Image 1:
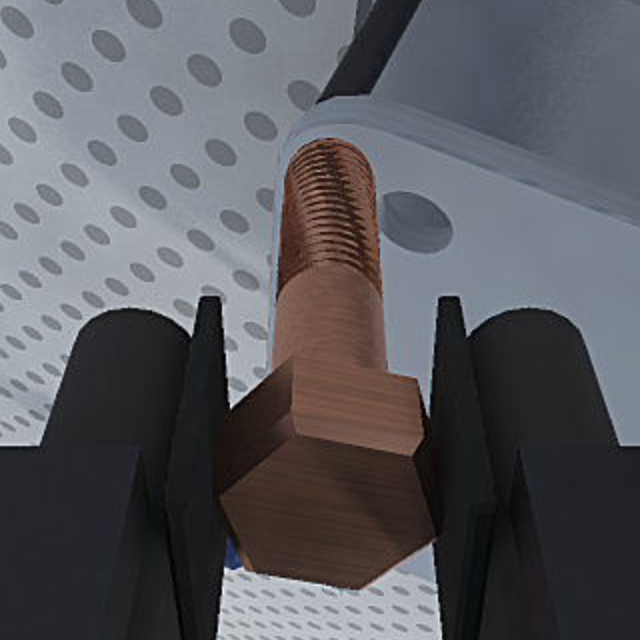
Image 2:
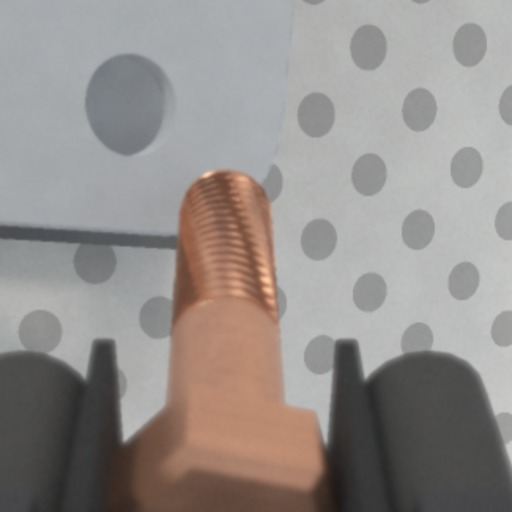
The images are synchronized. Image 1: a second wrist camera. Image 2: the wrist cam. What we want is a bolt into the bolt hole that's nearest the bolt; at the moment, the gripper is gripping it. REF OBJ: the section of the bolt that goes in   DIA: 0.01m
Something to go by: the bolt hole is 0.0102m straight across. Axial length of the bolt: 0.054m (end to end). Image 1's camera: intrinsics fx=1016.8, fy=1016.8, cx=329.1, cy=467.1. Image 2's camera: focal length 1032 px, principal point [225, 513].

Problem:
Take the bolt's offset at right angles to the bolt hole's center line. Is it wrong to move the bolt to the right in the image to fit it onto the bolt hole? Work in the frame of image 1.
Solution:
No
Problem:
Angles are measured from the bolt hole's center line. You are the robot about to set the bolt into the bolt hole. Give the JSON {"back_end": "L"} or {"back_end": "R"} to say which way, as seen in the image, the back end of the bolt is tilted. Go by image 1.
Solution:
{"back_end": "R"}
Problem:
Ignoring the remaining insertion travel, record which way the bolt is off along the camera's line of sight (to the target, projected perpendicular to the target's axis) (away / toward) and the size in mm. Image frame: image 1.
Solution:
Toward, 8 mm
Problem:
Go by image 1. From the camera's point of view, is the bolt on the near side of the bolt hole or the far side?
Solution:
The near side.
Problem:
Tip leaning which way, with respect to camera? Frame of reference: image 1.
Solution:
Away from the camera.
